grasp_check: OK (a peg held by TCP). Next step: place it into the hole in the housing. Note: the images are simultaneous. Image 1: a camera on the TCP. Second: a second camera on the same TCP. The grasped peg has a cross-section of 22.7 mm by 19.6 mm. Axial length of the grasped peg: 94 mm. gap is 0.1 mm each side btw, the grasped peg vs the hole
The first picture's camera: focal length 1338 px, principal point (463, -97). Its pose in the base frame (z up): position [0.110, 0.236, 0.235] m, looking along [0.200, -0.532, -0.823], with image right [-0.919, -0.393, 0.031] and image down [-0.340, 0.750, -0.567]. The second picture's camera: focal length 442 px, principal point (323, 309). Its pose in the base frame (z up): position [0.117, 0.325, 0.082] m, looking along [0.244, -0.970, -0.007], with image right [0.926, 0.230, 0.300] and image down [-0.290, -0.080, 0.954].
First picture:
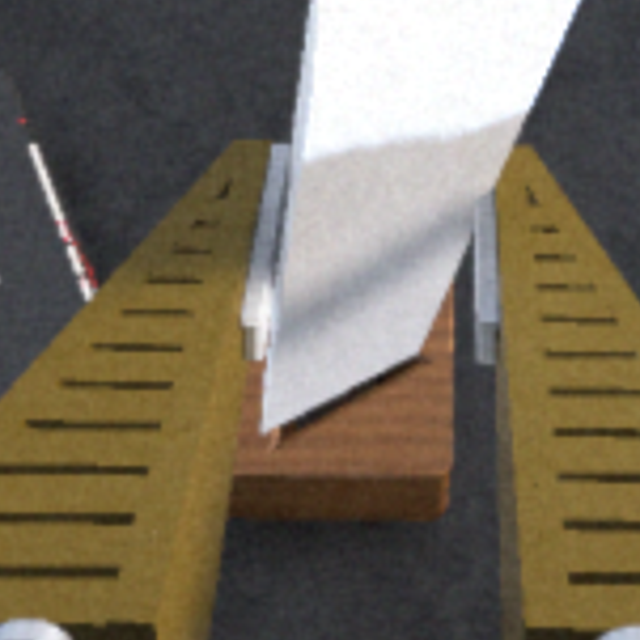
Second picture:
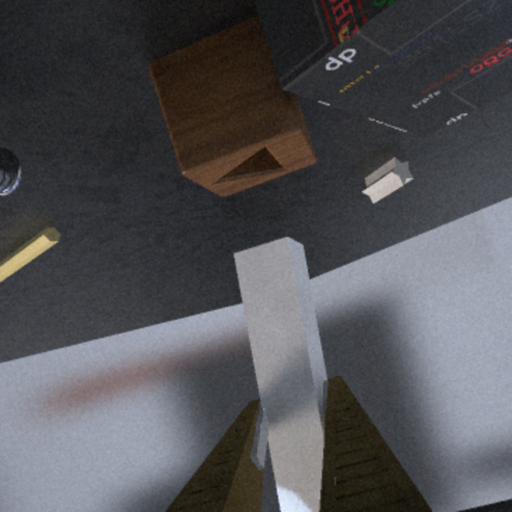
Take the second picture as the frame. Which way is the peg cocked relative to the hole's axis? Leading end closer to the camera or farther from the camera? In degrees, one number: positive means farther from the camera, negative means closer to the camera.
-2
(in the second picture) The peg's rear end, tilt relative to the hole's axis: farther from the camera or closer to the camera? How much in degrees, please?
Farther, 2 degrees
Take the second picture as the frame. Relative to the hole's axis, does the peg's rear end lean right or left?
Left
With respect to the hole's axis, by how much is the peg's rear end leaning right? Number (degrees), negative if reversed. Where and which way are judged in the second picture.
-7
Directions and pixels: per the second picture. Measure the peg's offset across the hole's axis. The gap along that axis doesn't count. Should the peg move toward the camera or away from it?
away
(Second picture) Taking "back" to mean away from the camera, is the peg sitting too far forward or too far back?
too far forward
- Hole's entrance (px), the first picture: (329, 359)
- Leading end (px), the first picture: (319, 346)
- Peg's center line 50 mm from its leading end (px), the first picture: (356, 195)
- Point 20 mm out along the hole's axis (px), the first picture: (322, 317)
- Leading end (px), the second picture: (274, 245)
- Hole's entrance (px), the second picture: (255, 167)
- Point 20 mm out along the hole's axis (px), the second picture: (274, 228)
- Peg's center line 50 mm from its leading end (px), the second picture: (304, 408)
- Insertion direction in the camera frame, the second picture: [-0.30, -0.95, 0.01]
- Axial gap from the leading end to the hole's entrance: 0.026 m
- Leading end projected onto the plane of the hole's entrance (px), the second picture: (249, 162)
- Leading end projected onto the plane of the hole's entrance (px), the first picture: (329, 398)
